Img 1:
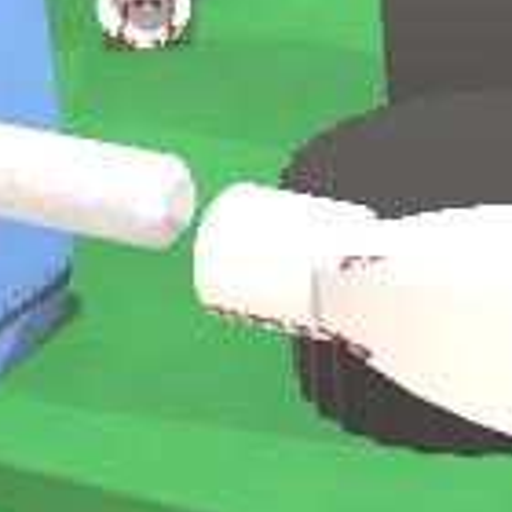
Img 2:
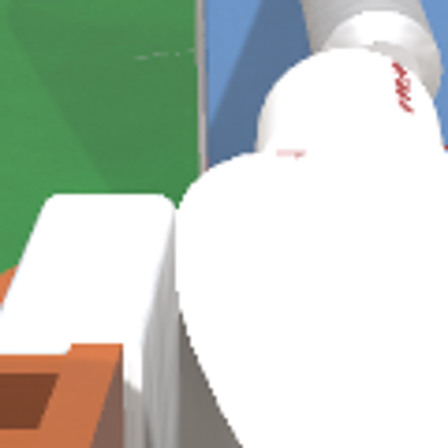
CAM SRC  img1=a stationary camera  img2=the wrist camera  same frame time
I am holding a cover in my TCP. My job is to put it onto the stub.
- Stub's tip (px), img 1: (179, 205)
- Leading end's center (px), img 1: (232, 249)
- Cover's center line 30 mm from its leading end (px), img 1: (472, 300)
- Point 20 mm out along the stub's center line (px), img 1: (339, 236)
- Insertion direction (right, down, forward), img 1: [-0.86, -0.17, 0.49]
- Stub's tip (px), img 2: (381, 78)
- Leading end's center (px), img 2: (348, 137)
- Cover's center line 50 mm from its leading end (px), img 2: (362, 370)
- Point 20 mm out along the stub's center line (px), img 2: (403, 154)
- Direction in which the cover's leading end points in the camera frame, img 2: [-0.07, -0.33, 0.94]
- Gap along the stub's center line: 8.5 mm
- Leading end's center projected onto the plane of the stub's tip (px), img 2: (341, 105)
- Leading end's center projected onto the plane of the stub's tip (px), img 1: (165, 236)

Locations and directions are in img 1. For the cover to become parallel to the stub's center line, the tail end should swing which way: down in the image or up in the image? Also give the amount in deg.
Up, 0.4 deg

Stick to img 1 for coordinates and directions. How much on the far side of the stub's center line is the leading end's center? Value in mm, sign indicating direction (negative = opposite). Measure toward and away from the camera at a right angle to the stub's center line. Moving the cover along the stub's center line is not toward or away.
-1.7

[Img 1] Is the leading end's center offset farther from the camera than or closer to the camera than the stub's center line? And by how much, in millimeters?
Closer, 1.7 mm

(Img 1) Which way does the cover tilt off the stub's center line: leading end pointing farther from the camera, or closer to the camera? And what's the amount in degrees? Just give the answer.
Farther, 3.3 deg

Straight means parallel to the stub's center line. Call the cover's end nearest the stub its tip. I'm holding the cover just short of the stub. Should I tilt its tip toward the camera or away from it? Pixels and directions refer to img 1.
Toward the camera.

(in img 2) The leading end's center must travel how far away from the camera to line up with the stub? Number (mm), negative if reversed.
-1.4

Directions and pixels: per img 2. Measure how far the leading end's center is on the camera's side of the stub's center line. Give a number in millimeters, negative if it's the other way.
-1.4

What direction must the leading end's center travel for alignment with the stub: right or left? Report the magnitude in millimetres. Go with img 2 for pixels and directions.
Right, 3.7 mm

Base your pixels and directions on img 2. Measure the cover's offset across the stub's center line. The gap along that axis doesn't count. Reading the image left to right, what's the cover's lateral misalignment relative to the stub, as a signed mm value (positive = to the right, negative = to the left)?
-3.7 mm

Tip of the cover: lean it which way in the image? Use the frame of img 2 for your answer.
Left

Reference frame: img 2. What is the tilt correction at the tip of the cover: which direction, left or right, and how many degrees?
Left, 2.6°
